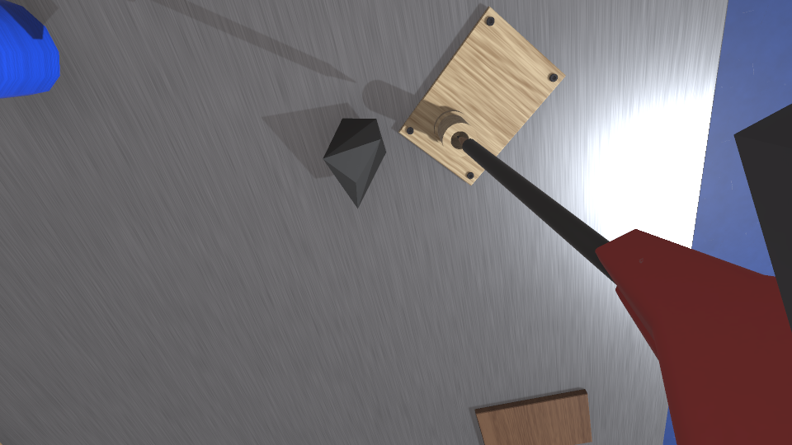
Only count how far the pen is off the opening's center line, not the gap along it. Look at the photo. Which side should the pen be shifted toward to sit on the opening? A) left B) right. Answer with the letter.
B

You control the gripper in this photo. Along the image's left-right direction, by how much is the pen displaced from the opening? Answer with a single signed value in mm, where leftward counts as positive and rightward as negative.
+2.7 mm

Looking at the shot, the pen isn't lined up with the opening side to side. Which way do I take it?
Right

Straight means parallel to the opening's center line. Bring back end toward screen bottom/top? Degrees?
Toward screen top, 4°

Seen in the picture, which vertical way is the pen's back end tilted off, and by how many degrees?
Down, 4°

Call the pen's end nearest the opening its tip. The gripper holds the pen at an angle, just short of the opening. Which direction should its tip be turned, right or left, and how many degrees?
Right, 11 degrees

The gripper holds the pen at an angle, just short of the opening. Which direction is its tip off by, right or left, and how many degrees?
Left, 11 degrees

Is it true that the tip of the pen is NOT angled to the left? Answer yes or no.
no

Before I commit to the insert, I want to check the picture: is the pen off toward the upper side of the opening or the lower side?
It's off toward the upper side in the picture.
